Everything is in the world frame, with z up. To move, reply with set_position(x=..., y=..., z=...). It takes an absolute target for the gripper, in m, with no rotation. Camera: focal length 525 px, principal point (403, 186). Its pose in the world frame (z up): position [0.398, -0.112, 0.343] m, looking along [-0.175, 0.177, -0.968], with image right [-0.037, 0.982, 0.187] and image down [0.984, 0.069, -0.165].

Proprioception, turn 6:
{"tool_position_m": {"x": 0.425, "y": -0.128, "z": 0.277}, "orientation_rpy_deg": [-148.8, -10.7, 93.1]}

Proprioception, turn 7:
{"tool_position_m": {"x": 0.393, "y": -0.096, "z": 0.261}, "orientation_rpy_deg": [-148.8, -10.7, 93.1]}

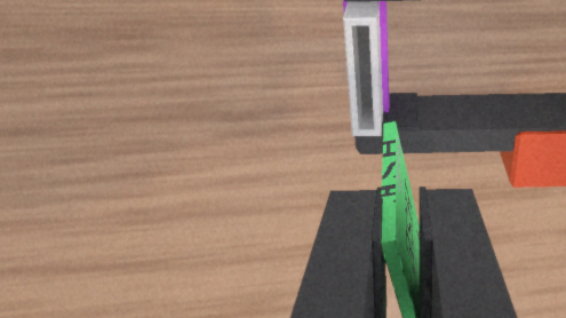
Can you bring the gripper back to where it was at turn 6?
set_position(x=0.425, y=-0.128, z=0.277)
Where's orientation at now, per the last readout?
[-148.8, -10.7, 93.1]
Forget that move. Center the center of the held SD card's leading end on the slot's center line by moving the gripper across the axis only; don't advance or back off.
set_position(x=0.389, y=-0.106, z=0.264)
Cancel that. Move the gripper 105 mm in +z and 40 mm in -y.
set_position(x=0.393, y=-0.136, z=0.366)
